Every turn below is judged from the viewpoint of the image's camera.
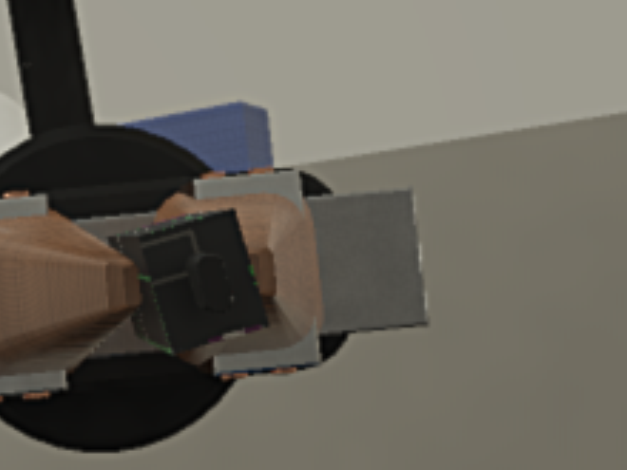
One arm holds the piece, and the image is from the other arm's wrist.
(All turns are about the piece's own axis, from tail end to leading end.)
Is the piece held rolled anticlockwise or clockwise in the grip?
Anticlockwise
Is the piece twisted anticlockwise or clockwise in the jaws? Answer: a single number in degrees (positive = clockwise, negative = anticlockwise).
-11
